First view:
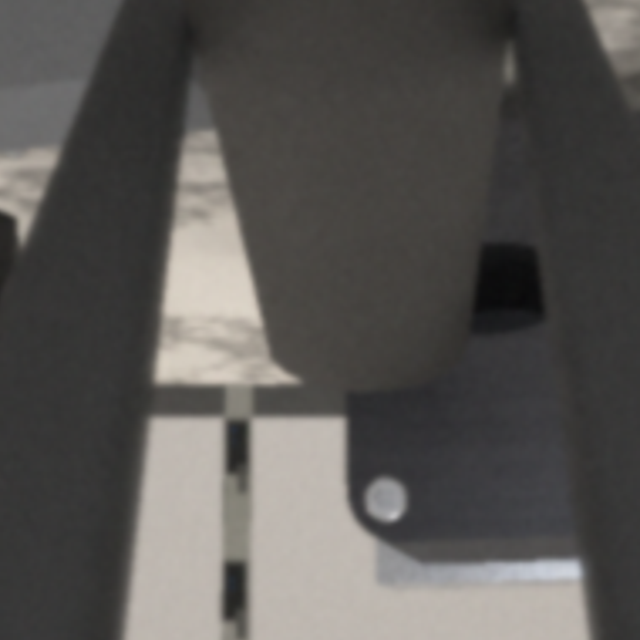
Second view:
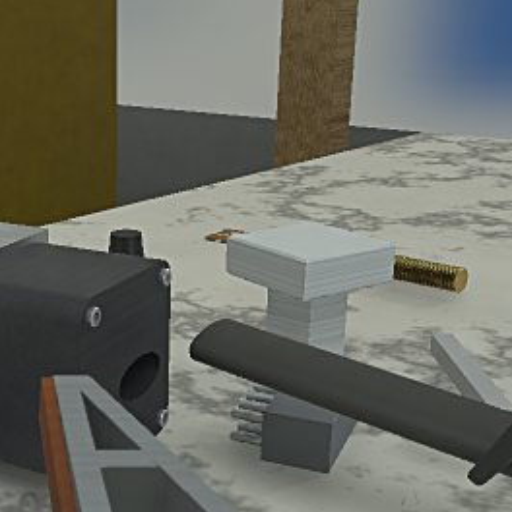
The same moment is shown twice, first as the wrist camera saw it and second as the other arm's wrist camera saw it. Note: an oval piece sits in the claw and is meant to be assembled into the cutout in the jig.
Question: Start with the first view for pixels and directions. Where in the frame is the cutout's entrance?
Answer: (483, 287)
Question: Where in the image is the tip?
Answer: (368, 348)
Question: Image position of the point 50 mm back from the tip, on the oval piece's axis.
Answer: (360, 198)
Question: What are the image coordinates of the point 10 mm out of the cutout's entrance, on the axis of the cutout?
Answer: (477, 270)
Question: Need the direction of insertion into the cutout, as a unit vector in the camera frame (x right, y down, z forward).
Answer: [0.14, 0.37, 0.92]
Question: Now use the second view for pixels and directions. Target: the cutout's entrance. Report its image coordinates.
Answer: (140, 376)
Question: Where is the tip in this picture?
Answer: (210, 338)
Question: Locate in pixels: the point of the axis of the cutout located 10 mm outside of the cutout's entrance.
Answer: (170, 382)
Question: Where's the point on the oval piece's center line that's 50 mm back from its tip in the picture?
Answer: (371, 394)
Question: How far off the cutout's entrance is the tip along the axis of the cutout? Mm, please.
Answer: 15.9 mm
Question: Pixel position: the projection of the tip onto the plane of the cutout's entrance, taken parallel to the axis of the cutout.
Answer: (161, 329)
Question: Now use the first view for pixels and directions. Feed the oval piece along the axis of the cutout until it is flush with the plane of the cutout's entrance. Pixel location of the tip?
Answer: (384, 370)
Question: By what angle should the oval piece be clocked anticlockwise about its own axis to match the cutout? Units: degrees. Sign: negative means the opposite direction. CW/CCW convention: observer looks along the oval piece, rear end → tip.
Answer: 0
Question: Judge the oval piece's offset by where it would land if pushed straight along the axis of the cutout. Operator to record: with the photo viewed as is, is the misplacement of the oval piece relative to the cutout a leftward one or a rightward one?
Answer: Leftward
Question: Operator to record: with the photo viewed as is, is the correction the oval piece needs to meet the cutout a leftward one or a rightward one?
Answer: Rightward
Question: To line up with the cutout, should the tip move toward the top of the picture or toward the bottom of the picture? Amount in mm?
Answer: Up, 11.0 mm
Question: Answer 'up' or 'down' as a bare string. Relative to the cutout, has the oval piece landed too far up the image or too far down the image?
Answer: down
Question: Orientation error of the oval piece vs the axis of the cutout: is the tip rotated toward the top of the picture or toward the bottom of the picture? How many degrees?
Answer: Down, 6 deg
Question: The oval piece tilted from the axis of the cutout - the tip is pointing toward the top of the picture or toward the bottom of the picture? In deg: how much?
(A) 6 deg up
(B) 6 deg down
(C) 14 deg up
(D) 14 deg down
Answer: B
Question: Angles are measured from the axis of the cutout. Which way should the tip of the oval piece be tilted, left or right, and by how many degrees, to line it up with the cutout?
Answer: Right, 7 degrees
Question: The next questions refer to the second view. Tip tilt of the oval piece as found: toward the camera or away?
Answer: As found, the tip is tilted 5° away from the camera.
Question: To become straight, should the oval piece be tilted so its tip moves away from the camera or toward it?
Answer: It should be tilted so its tip moves toward the camera.
